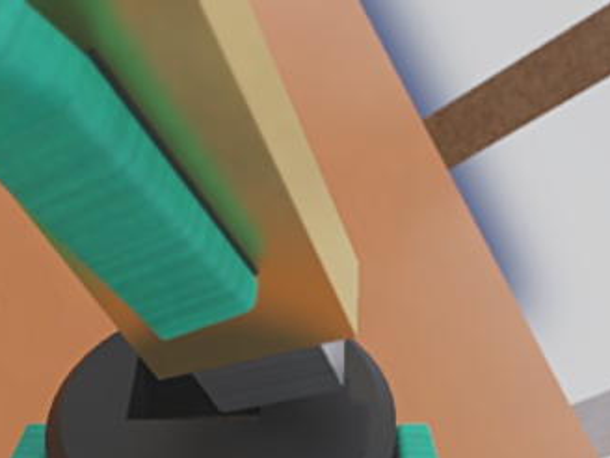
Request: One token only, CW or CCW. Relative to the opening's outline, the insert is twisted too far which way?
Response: CW

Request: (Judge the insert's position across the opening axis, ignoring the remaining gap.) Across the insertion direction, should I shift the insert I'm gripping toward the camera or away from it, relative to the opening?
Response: I should shift it away from the camera.

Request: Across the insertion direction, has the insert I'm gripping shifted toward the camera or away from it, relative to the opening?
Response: It has shifted toward the camera.

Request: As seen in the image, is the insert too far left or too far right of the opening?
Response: Too far right

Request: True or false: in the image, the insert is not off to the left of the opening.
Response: True

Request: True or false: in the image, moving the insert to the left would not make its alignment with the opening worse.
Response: True

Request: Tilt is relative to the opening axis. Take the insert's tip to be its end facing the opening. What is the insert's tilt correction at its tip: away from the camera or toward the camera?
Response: The tip needs 2° toward the camera.

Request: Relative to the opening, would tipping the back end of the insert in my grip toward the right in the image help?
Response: Yes
